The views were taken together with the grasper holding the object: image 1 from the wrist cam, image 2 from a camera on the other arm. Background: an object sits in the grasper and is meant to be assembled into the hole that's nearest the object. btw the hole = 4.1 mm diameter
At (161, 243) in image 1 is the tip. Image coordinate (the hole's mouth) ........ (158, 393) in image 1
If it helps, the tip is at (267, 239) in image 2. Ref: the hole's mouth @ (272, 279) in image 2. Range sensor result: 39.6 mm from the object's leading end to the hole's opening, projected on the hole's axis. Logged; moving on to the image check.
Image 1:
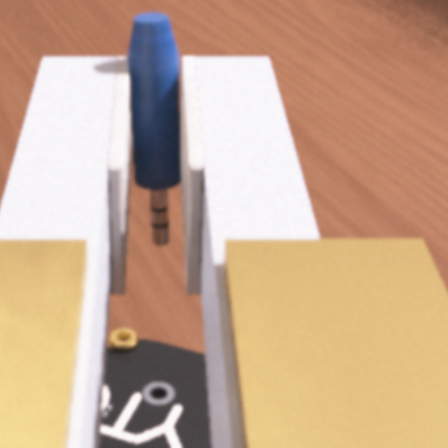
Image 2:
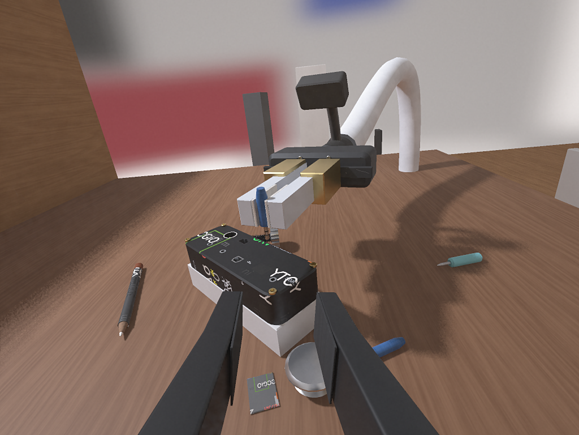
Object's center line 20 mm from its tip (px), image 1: (157, 150)
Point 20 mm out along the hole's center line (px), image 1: (158, 319)
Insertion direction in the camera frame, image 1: [0.00, 0.89, 0.46]
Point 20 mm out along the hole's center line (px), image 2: (270, 260)
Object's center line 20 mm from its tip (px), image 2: (264, 217)
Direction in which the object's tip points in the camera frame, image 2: [0.08, 0.89, 0.45]
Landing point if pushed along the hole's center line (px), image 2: (273, 278)
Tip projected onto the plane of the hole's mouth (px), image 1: (160, 397)
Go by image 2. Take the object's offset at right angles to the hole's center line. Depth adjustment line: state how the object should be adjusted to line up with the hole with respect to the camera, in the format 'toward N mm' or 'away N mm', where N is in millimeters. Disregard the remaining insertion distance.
toward 1.3 mm
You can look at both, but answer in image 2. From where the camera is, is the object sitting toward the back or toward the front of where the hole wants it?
back
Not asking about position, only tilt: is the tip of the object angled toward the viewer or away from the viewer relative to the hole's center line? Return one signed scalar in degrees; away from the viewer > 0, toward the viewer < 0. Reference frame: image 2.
4
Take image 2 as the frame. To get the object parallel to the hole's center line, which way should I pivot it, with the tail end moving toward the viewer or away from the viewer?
Away
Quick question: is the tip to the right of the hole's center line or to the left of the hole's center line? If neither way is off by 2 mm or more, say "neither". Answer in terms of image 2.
neither
